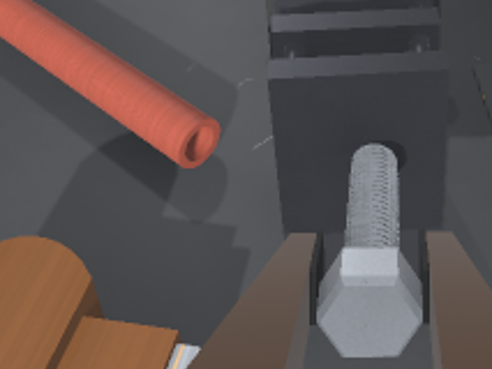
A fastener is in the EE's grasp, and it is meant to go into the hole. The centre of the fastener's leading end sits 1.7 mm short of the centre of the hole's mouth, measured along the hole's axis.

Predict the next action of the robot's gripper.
Swing the fastener's back end 3 deg to the right and 16 deg further from the camera, pivoting on its leading end. Shift the fastener 2.1 mm to the right. Then push it straight in.

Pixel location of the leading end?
[374, 163]

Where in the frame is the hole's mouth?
[382, 158]

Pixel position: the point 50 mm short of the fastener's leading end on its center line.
[369, 310]

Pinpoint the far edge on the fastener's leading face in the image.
[375, 183]

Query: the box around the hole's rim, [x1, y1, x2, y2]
[356, 140, 407, 175]

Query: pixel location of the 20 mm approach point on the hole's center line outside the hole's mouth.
[388, 224]

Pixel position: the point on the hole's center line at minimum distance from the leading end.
[382, 163]

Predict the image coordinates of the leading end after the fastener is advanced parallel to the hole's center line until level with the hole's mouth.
[373, 158]

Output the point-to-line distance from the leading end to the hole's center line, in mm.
2.1 mm
